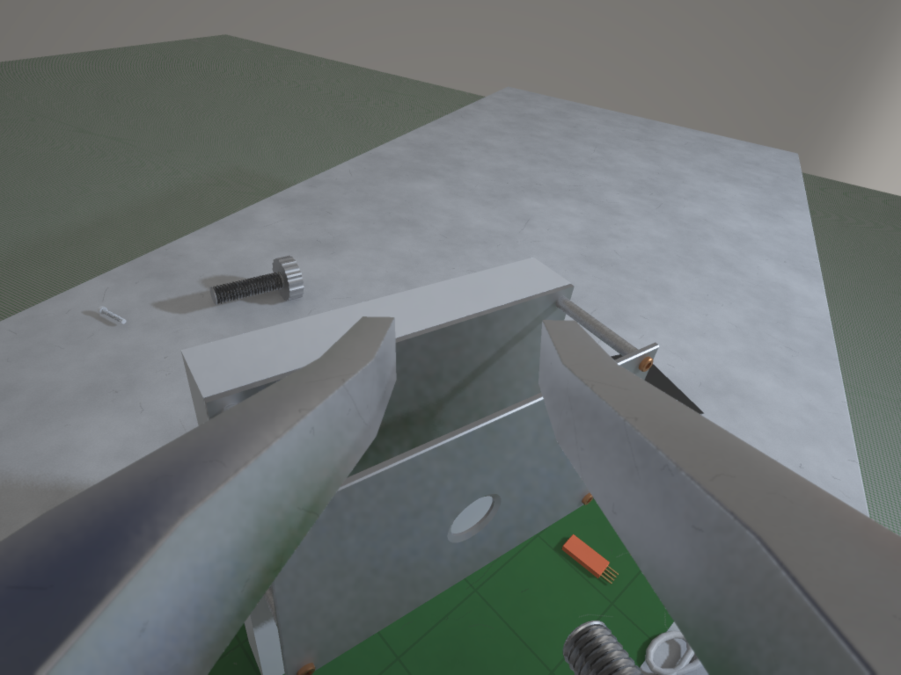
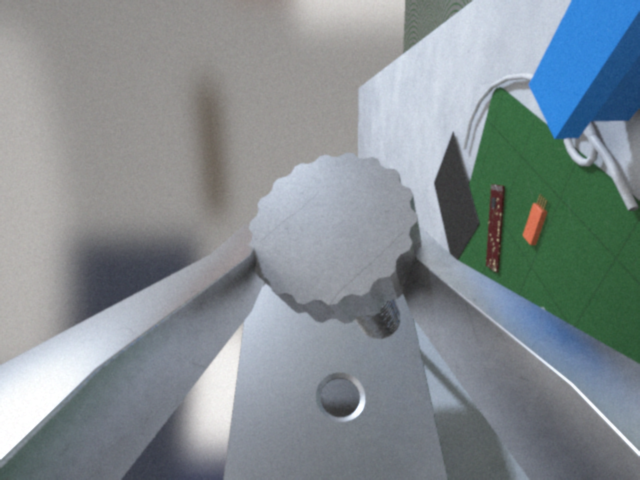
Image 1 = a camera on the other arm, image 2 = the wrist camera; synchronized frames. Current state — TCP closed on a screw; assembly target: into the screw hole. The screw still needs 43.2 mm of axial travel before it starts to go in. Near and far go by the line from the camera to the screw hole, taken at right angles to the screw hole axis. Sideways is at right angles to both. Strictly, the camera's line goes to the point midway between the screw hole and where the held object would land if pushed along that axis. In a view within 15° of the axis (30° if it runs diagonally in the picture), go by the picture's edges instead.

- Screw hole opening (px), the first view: [474, 518]
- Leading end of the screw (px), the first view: [584, 640]
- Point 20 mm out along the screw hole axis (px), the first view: [515, 569]
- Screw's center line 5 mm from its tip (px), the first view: [594, 654]
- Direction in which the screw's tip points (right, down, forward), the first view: [-0.37, -0.35, 0.86]
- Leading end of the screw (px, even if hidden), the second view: [379, 318]
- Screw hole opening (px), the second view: [340, 396]
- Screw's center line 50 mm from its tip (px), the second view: [348, 261]
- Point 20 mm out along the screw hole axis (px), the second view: [341, 375]
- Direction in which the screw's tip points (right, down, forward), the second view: [0.29, 0.47, 0.84]
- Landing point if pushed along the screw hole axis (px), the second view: [369, 371]
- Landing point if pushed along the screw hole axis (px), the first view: [494, 528]
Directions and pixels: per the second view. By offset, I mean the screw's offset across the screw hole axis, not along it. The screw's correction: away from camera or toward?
Toward the camera.
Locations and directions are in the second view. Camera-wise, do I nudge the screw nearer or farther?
nearer
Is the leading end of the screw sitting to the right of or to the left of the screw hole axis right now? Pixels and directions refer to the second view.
Right
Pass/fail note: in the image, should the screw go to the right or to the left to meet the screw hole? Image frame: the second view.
To the left
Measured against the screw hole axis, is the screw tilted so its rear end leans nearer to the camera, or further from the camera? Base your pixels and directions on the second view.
Nearer
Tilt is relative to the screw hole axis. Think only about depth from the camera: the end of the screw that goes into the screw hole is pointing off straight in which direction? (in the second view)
Away from the camera
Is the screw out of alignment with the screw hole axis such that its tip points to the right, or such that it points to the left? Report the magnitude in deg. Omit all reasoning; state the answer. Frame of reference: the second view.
Right, 13 degrees
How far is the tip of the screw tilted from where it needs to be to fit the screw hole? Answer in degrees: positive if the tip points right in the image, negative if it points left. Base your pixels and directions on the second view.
+13°
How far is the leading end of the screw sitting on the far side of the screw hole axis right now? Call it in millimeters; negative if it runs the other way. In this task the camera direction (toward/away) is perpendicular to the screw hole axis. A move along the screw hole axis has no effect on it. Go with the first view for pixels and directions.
17.3
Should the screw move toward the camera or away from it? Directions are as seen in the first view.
toward
